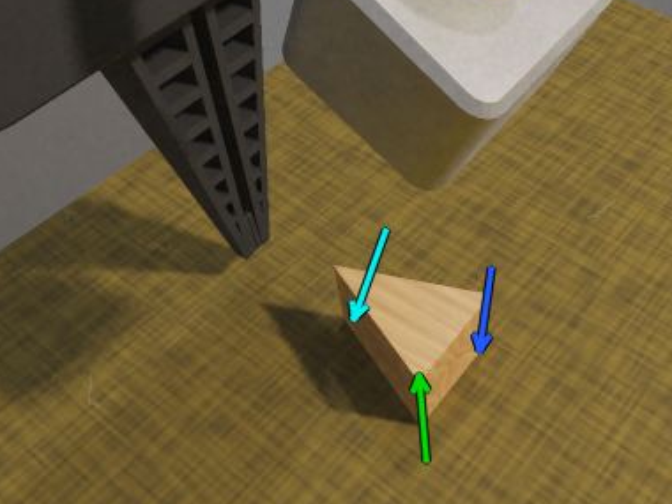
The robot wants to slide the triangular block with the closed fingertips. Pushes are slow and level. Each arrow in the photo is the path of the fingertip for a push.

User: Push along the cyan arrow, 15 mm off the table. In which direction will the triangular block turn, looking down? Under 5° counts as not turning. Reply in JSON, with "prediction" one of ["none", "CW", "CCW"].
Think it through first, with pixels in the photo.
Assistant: The push goes from [385, 230] to [354, 318].
In the photo, it goes mostly down.
The center of mass is at [414, 338].
The push's line passes left of the center of mass.
Pushing down, left of the center of mass, turns it counterclockwise.
Answer: {"prediction": "CCW"}
